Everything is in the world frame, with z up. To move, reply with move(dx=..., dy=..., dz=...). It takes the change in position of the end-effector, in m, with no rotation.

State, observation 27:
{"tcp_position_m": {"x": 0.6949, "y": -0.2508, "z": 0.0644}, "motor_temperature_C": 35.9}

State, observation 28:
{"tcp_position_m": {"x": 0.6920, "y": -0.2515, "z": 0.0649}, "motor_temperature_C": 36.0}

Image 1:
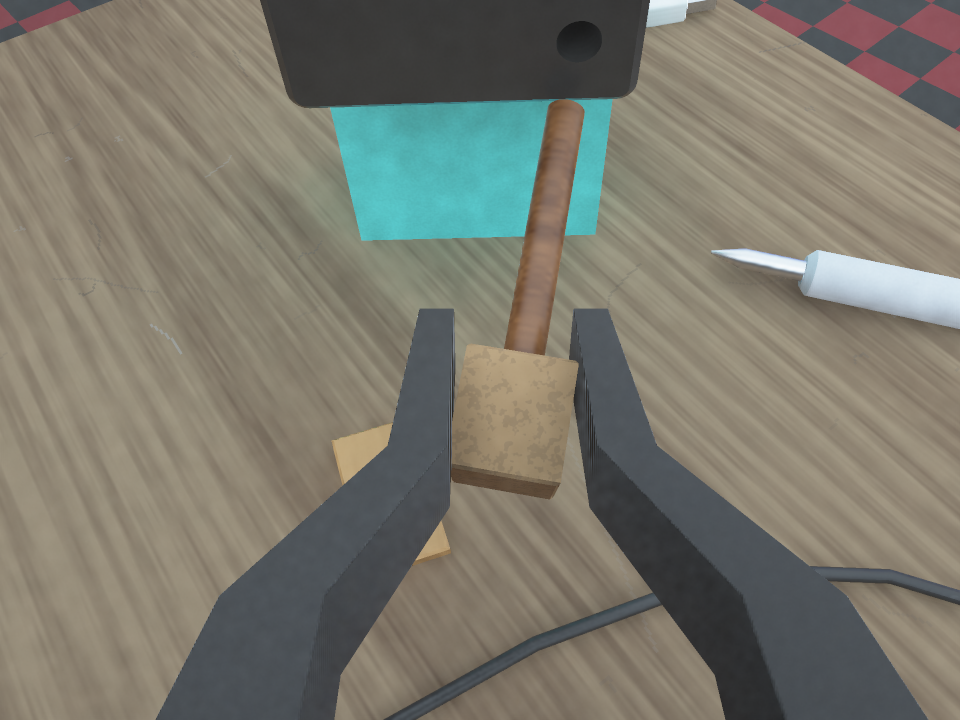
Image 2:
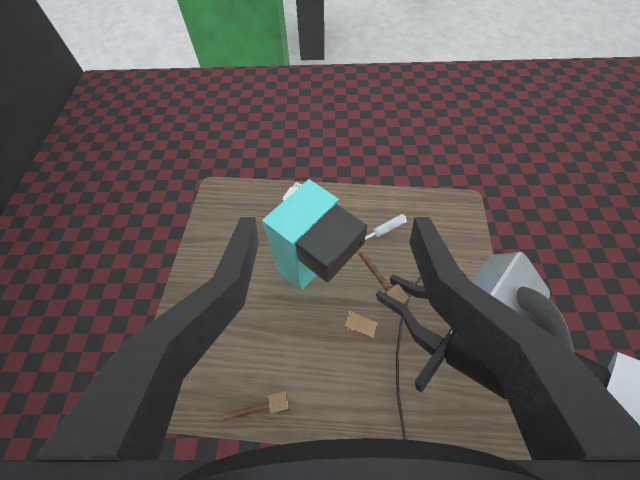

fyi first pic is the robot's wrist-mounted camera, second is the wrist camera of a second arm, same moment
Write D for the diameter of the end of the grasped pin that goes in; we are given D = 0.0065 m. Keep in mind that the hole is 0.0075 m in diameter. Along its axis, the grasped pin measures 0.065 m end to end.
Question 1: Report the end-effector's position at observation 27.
{"x": 0.6949, "y": -0.2508, "z": 0.0644}
